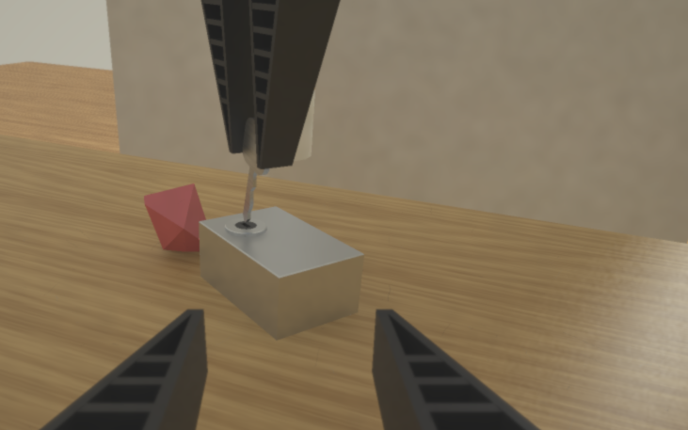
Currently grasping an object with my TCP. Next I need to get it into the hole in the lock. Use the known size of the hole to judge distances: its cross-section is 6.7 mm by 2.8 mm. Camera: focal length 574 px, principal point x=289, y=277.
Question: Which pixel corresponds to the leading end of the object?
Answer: x=246, y=220
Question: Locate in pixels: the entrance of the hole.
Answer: x=245, y=225
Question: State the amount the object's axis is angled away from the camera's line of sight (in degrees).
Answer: 57°
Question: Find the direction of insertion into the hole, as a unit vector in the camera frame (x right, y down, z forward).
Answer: [-0.04, 0.89, 0.45]
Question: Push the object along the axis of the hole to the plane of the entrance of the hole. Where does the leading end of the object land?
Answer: x=246, y=225
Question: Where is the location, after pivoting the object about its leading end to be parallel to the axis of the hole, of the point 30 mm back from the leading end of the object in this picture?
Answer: x=246, y=167
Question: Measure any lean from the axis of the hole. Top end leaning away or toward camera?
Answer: toward
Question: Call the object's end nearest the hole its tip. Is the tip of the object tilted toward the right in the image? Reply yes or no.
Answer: no
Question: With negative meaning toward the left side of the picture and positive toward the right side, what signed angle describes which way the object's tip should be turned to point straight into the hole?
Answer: +7°
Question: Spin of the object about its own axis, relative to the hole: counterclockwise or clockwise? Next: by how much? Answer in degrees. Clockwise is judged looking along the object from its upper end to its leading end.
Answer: Unclear from this view: probably between 32° clockwise and 10° counterclockwise. I'd look again from closer, or from another side.
